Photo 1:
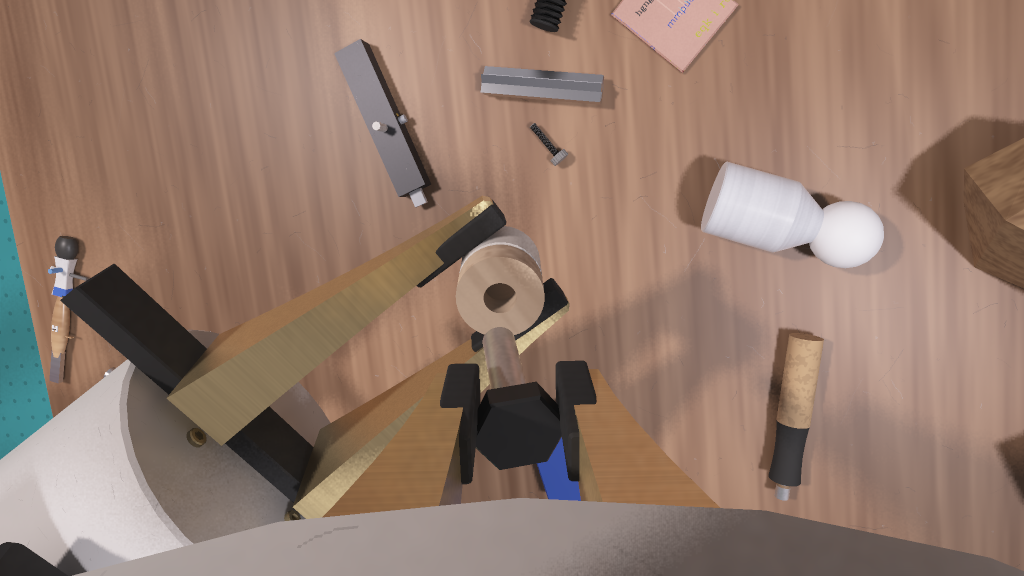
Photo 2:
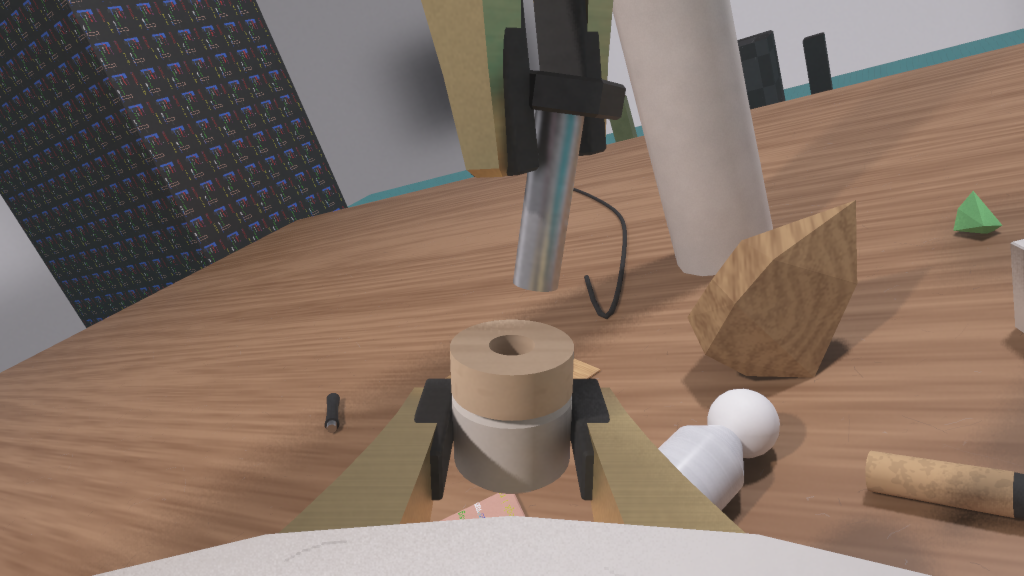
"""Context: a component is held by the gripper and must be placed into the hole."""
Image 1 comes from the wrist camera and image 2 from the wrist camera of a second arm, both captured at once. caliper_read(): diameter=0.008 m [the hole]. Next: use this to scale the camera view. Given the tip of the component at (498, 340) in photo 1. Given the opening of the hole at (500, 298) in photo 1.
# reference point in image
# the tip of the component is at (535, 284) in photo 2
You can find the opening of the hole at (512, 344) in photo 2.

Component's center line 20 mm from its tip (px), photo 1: (510, 395)
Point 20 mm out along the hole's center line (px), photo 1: (499, 339)
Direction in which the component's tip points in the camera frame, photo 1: [-0.14, -0.46, 0.88]
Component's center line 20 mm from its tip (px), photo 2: (553, 158)
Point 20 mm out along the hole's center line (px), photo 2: (512, 232)
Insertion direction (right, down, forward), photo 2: [0.00, 0.93, 0.36]
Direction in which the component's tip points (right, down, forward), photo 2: [-0.13, 0.95, 0.29]
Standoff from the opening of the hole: 12.2 mm
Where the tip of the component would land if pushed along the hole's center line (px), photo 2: (534, 352)
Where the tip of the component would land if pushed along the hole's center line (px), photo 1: (499, 316)
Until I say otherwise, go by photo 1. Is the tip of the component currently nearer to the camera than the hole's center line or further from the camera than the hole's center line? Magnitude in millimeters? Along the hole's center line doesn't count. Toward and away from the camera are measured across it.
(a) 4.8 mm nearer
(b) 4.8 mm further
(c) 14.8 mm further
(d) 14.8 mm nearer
b
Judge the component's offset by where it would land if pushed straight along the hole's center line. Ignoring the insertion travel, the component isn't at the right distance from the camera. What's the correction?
Bring it closer to the camera.
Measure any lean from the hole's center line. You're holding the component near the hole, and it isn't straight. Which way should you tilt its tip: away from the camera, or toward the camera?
away
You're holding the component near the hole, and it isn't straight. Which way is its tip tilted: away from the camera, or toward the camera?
toward
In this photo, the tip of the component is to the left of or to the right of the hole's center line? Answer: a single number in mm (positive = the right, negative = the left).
-0.1
